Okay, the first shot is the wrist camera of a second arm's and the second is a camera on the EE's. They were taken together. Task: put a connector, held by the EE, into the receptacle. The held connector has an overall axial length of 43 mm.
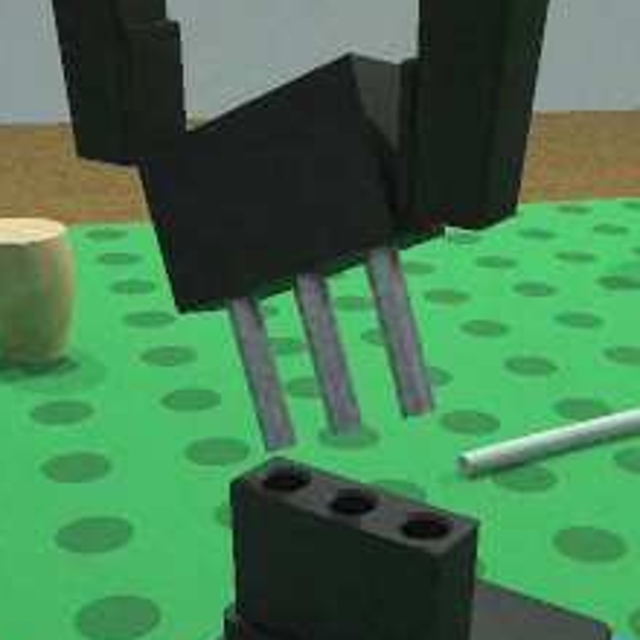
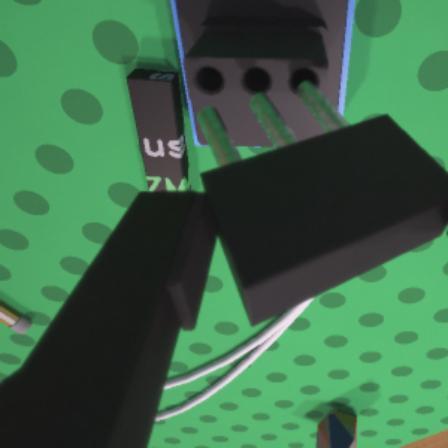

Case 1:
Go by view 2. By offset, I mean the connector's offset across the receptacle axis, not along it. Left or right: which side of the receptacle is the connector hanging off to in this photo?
right
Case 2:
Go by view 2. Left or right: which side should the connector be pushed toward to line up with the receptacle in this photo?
left
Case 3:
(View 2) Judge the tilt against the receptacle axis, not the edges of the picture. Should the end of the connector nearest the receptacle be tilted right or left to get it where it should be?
right
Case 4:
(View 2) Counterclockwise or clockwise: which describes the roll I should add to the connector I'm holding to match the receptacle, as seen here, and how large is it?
Clockwise, 2°.
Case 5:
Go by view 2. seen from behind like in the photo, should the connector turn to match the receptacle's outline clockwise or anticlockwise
clockwise
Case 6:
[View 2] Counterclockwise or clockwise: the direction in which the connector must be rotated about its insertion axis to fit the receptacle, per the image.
clockwise
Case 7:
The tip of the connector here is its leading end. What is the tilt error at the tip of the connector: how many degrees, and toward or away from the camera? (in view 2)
4° toward the camera
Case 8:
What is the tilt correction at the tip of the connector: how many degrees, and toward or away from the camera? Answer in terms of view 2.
4° away from the camera
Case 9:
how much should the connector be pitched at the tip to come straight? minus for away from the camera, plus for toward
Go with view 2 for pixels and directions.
-4°
